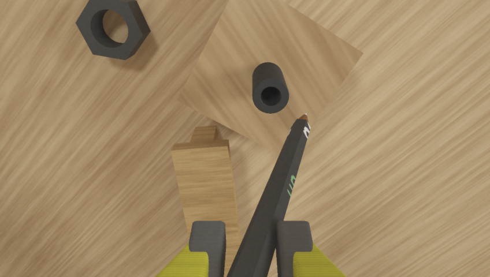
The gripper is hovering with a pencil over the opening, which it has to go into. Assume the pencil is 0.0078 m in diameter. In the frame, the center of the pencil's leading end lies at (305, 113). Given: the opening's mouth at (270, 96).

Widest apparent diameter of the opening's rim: 20 px
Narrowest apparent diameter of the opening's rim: 19 px
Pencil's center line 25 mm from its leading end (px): (298, 134)
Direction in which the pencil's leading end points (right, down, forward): [0.26, -0.38, 0.89]
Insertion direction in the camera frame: [0.00, -0.41, 0.91]
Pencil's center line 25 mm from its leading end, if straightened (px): (315, 136)
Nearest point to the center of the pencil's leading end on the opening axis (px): (272, 109)
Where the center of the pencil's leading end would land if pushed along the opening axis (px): (300, 100)
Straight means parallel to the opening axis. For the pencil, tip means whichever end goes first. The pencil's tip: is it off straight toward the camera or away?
Away, by 6°.
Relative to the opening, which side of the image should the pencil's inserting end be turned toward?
Left
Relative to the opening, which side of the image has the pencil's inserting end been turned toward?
Right
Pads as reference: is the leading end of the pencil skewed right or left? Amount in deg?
15 degrees right
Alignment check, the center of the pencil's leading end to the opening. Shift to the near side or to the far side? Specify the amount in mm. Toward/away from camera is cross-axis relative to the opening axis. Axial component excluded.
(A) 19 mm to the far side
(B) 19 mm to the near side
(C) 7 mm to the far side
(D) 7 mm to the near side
D
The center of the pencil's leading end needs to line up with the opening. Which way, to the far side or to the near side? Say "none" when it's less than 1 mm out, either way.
Near side
